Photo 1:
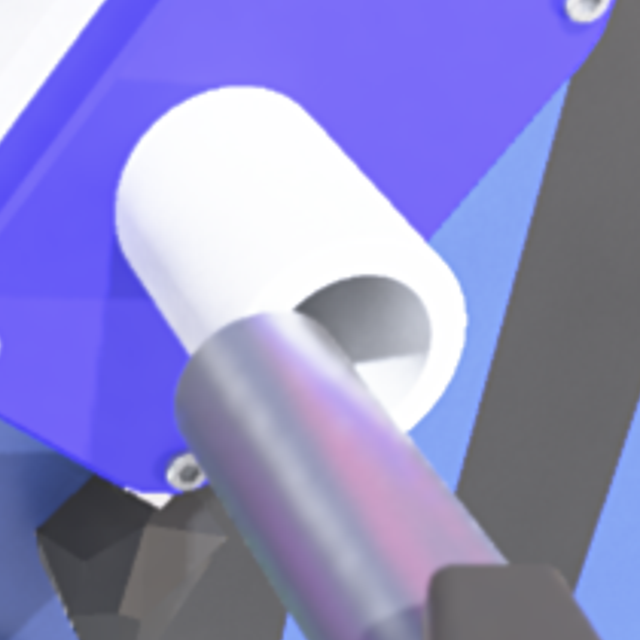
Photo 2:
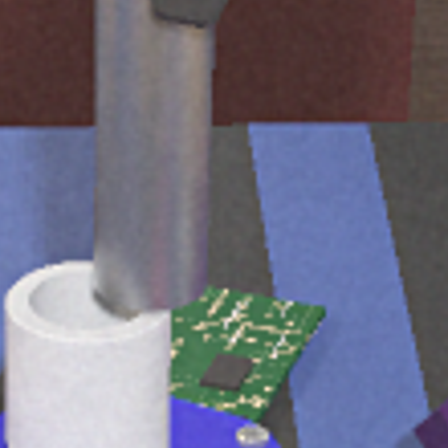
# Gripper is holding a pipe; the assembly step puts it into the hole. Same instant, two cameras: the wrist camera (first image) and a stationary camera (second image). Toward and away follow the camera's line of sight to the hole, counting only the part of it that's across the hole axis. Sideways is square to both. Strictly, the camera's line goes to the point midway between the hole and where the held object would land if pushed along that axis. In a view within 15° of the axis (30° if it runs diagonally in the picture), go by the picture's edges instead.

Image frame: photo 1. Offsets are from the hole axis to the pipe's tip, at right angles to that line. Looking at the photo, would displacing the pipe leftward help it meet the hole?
No
